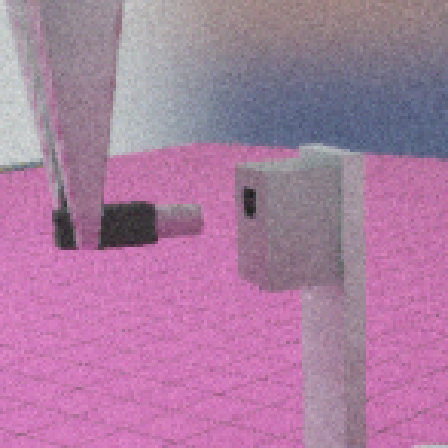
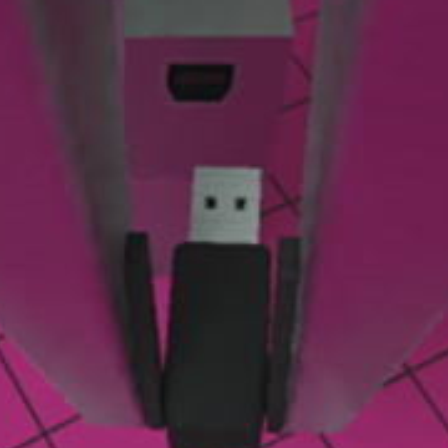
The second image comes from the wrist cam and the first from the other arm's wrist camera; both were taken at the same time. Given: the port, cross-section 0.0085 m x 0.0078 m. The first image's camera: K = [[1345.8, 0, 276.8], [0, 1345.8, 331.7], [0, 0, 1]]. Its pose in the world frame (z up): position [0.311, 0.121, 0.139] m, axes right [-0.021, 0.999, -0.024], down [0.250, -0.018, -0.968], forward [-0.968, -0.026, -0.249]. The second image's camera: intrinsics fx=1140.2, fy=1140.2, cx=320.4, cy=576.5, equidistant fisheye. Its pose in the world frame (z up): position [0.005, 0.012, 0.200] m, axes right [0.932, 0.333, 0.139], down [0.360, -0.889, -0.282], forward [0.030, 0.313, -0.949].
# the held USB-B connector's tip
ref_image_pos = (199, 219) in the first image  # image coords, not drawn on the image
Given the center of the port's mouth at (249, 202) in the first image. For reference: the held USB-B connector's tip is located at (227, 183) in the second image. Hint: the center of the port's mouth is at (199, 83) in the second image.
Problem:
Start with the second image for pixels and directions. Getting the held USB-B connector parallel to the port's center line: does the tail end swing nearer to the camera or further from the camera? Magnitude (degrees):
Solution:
1 degree further

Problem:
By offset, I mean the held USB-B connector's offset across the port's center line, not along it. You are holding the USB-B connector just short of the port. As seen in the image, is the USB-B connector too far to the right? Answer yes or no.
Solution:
Yes

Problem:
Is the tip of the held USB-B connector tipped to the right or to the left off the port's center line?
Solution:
right

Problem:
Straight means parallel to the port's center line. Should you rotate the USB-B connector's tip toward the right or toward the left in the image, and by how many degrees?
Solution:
Toward the left, 6°

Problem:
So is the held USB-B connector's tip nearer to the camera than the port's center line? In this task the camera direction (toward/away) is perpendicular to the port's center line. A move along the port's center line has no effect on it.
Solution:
no

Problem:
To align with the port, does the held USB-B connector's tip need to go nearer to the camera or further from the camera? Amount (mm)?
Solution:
3 mm nearer
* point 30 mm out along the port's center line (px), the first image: (137, 213)
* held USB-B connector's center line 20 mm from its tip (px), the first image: (120, 225)
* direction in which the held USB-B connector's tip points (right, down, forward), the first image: [0.95, -0.10, 0.29]
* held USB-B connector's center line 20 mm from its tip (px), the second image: (219, 321)
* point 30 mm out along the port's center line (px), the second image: (210, 277)
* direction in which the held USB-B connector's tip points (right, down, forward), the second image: [0.01, -0.96, 0.29]
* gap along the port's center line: 15 mm
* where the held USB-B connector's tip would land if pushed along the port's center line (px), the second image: (221, 94)
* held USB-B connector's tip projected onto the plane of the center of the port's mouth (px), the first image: (254, 213)
